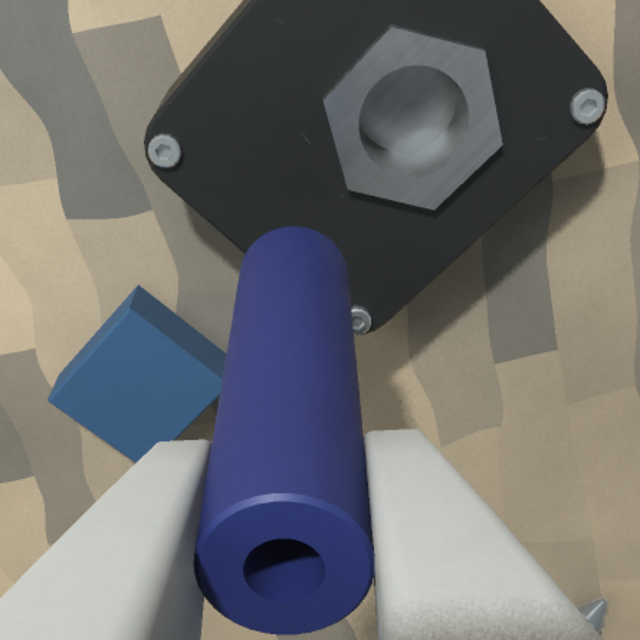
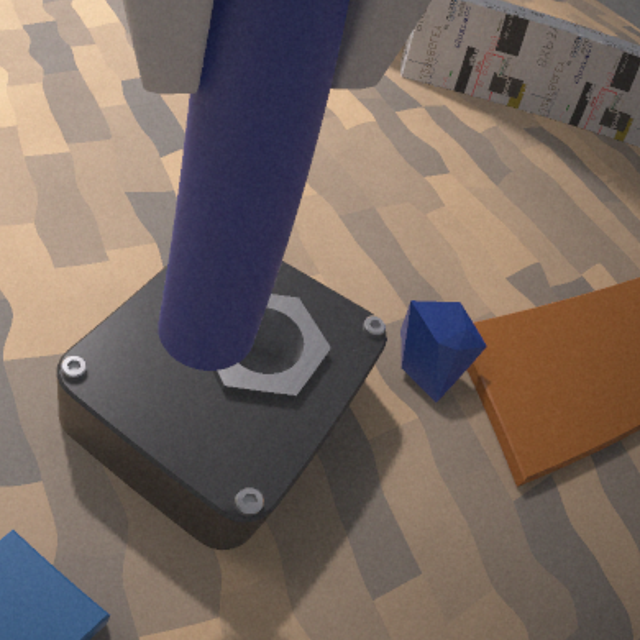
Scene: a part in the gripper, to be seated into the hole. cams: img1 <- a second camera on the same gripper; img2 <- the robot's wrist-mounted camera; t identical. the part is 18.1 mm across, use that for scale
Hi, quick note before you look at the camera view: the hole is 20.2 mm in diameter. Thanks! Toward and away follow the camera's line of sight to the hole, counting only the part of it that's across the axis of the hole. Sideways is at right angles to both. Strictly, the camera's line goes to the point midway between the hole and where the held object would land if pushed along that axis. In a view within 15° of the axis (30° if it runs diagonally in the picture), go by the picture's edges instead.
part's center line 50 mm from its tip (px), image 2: x=258, y=95
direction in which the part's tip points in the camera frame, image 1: [0.01, -0.52, 0.85]
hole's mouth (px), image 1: x=413, y=123
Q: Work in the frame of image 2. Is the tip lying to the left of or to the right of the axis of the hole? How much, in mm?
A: left, 12.4 mm
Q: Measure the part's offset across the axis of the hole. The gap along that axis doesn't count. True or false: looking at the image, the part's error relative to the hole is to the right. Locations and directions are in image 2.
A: False
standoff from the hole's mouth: 30.3 mm
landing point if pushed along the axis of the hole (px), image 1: x=296, y=217
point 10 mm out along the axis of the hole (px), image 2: x=274, y=314
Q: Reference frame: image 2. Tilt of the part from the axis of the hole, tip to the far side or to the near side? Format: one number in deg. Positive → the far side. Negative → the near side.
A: -1
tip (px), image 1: x=293, y=278
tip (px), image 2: x=206, y=329
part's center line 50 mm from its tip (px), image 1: x=288, y=437
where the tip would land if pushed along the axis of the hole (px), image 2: x=184, y=407
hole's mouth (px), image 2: x=264, y=339
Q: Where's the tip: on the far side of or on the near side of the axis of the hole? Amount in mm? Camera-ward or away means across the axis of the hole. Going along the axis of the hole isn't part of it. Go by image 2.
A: near side, 25.1 mm
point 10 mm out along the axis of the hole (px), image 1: x=419, y=137
